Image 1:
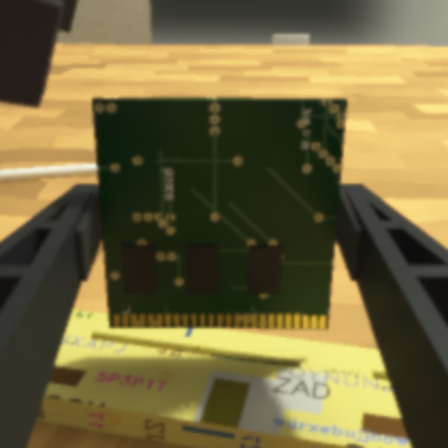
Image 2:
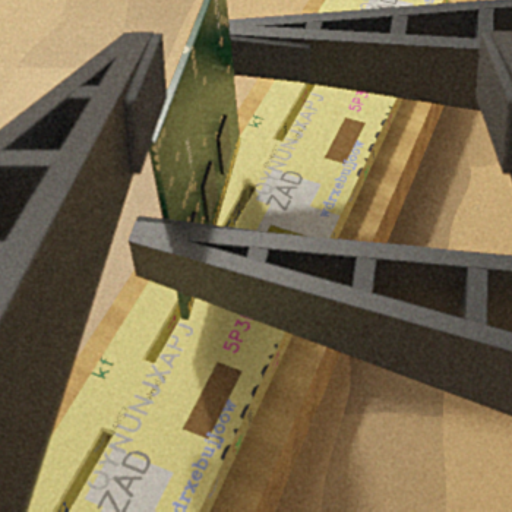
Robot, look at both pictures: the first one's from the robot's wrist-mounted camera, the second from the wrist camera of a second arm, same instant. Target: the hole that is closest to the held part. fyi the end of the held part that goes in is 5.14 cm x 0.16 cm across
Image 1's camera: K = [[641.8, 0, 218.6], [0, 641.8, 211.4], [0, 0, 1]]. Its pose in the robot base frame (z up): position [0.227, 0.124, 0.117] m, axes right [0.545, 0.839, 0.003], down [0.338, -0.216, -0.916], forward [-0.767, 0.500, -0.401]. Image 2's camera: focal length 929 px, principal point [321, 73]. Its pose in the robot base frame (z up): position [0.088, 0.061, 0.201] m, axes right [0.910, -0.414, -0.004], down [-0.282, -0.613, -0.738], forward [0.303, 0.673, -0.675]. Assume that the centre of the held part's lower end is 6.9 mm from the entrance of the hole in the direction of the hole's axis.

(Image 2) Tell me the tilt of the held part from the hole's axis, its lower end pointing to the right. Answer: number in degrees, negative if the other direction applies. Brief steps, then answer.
Lower end at [213, 224]
50 mm back along its center line: [191, 62]
If it were straight, that would be at [192, 62]
The difference has a component of 0.8 px to the left
At about 5.2 px/mm, that's 0.8 / 5.2 = 0.2 mm
Its back end leans asin(0.2 / 50) = 0° that way
So: 0
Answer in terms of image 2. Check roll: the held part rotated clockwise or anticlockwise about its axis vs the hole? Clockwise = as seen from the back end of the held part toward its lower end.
anticlockwise
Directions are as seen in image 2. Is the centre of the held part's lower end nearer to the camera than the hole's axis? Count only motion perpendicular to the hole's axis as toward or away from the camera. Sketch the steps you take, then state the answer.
Image 2: lower end at [213, 224], hole at [205, 265]
Image 1: lower end at [218, 327], hole at [190, 348]
Let g be the gap along the axis, d the offset away from image 2's camera, and s the offset to the right in image 2
s ≈ 3.3 mm
In image 2 it looks 8.8 mm out along the axis: 0.59 g + 0.8 d - 0.01 s = 8.8
In image 1 it looks 6.6 mm across the axis (right is positive): 0.96 d + 0.29 s = 6.6
Solving: g = 7.0 mm, d = 5.9 mm
So: no
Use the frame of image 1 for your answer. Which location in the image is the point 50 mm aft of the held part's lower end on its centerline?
[219, 120]
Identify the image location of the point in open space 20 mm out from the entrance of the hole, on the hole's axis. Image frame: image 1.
[189, 276]
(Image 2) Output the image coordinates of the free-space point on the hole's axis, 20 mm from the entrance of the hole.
[196, 210]
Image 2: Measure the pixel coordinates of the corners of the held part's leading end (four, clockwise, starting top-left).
[234, 145], [240, 145], [189, 318], [182, 317]
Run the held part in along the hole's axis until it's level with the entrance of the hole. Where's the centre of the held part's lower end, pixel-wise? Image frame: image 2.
[216, 242]
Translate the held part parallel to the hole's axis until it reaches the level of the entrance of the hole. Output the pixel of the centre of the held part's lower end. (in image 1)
[218, 351]
